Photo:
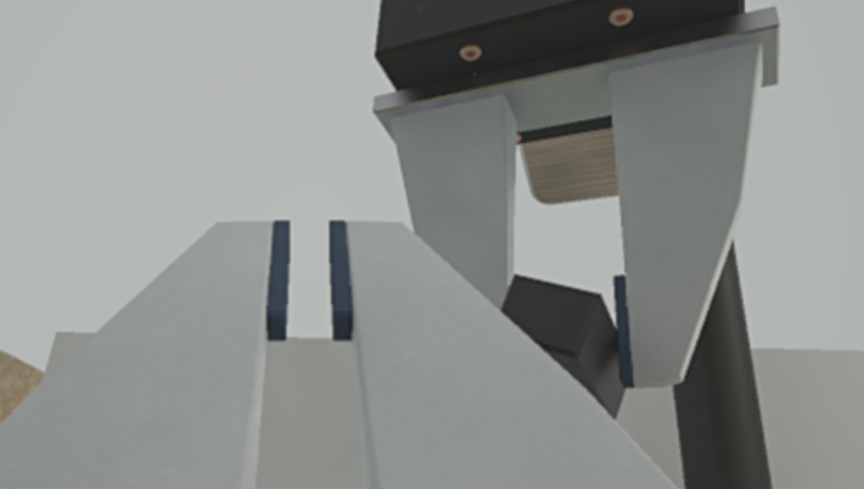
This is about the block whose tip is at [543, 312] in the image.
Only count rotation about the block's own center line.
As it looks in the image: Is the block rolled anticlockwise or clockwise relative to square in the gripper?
Clockwise
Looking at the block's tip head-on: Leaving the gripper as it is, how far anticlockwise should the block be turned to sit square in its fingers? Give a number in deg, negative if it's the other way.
+20
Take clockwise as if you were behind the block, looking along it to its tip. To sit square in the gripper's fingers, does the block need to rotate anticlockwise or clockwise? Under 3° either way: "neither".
Clockwise
